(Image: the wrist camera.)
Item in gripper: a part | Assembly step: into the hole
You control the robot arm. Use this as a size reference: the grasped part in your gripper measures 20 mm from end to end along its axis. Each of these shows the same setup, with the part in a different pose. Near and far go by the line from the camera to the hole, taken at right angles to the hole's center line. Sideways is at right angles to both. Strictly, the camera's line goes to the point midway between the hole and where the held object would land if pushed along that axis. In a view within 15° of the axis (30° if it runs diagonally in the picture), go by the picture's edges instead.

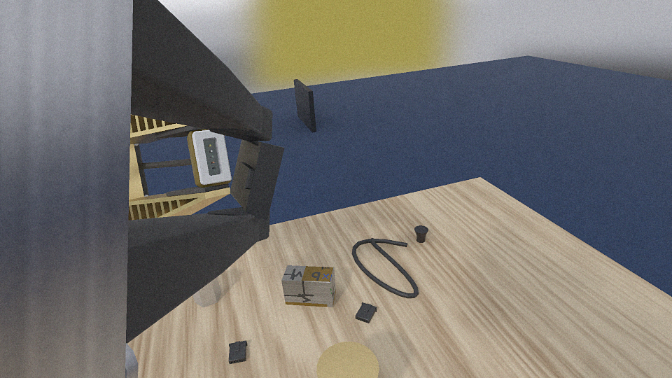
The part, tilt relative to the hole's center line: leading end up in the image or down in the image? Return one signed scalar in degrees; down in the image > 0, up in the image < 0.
-11

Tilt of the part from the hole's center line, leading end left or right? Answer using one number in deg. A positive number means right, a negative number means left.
-2

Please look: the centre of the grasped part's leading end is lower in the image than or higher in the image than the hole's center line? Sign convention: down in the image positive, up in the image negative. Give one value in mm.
6.3
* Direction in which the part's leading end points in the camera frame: [-0.43, -0.22, 0.87]

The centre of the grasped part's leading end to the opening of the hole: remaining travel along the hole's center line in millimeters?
Hard to tell when looking along the axis: about 64 to 83 mm. A look from the side would settle it.

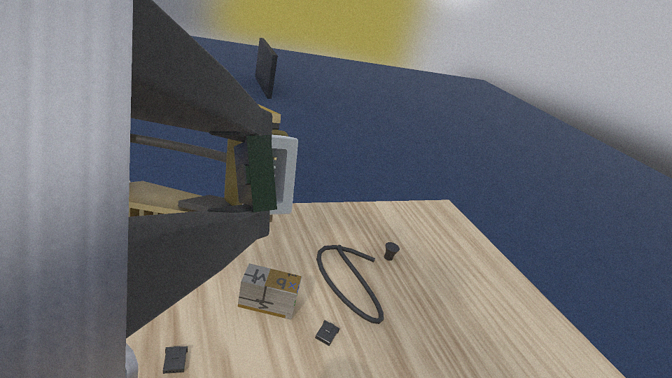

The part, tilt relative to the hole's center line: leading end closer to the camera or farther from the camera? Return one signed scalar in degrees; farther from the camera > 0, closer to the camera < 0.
12

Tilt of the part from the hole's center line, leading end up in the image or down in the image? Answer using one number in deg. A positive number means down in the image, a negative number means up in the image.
5

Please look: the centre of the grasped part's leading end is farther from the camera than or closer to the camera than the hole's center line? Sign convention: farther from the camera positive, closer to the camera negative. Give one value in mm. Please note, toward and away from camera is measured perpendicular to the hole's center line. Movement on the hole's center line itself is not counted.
-9.5
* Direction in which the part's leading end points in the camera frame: [-0.41, -0.03, 0.91]
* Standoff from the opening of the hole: 1.8 mm

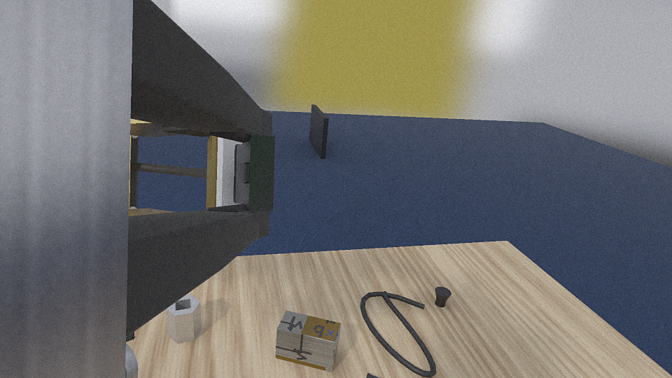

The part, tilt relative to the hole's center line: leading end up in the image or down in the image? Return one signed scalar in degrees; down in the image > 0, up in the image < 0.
0

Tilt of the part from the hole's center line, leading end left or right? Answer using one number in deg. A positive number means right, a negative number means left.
0

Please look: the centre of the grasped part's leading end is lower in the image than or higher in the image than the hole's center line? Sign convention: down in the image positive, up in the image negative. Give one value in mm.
0.0
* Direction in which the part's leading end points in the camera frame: [-0.41, -0.03, 0.91]

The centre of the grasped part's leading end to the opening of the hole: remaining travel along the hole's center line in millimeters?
Hard to tell when looking along the axis: about 0 to 10 mm. A look from the side would settle it.

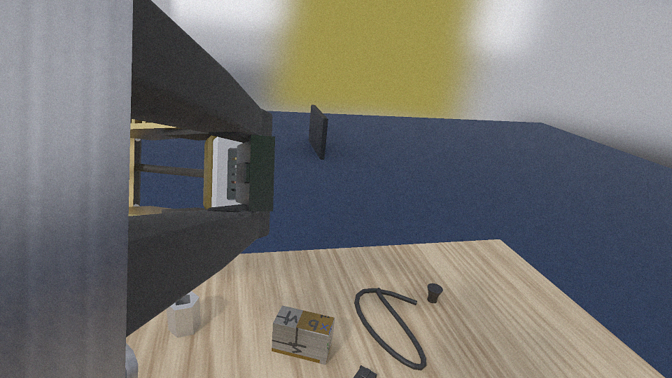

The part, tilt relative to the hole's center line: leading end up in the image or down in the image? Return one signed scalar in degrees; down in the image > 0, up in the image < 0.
0

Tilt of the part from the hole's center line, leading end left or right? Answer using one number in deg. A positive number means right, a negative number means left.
0

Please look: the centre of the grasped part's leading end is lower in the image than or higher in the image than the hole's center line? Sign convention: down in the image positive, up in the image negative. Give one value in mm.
0.0
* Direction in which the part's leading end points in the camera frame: [-0.41, -0.03, 0.91]

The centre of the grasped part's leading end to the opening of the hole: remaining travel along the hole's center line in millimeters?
Hard to tell when looking along the axis: about 13 to 26 mm. A look from the side would settle it.

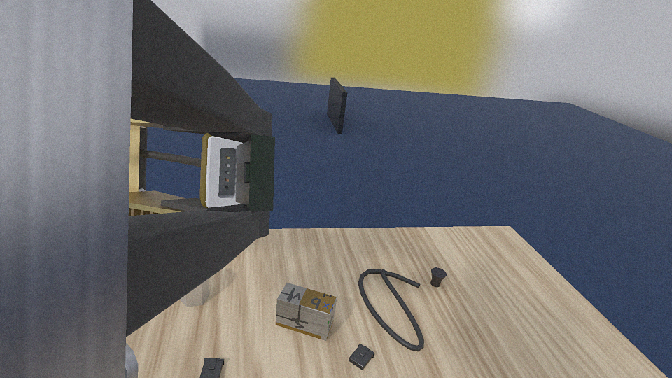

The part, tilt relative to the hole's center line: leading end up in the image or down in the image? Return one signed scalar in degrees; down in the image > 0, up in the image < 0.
4

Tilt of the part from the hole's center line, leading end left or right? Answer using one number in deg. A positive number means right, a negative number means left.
-3

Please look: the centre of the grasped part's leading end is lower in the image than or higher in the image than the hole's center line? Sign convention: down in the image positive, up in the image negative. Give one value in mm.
-1.3
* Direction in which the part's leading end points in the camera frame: [-0.41, -0.03, 0.91]

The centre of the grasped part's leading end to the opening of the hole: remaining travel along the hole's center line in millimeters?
Hard to tell when looking along the axis: about 19 to 33 mm. A look from the side would settle it.

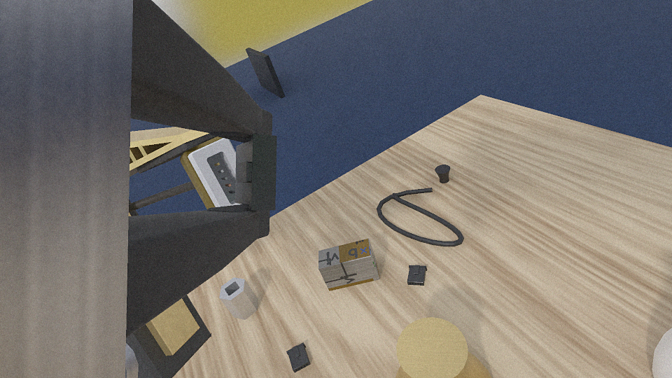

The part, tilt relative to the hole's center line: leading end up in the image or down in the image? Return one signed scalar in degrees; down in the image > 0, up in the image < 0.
0

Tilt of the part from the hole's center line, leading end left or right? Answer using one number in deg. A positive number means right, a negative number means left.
0

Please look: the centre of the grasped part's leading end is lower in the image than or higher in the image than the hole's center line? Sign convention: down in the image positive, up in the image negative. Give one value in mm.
-0.7
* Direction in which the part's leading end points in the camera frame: [-0.44, -0.01, 0.90]

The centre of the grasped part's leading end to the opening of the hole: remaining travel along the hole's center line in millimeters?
Hard to tell when looking along the axis: about 14 to 27 mm. A look from the side would settle it.

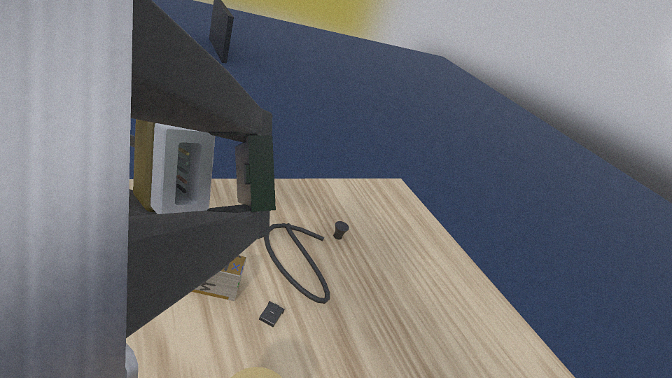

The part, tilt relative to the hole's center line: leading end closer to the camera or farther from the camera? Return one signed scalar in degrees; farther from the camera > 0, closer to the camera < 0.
20

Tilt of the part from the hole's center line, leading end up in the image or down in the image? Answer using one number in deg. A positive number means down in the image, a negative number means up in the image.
4

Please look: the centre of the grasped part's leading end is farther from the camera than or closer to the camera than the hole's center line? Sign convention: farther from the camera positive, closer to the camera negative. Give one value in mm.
12.0
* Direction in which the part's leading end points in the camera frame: [-0.41, -0.03, 0.91]
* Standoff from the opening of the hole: 2.5 mm

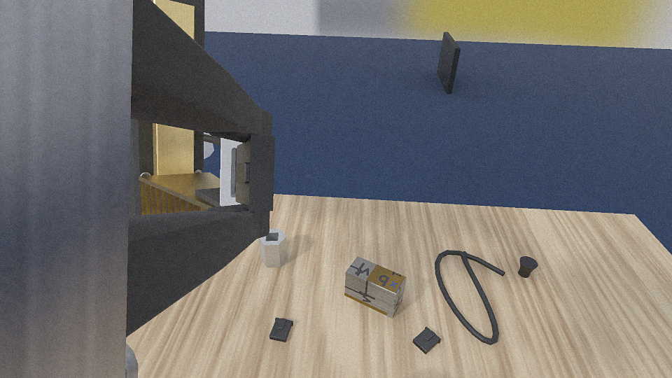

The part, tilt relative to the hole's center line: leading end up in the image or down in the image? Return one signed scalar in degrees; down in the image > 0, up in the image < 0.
10

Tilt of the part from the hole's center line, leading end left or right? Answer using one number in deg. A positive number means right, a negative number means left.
-19

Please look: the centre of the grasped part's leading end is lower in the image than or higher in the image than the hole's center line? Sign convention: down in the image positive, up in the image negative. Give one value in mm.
-3.2
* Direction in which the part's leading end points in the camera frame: [-0.41, -0.03, 0.91]

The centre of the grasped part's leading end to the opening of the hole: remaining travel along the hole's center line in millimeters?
Hard to tell when looking along the axis: about 16 to 29 mm. A look from the side would settle it.
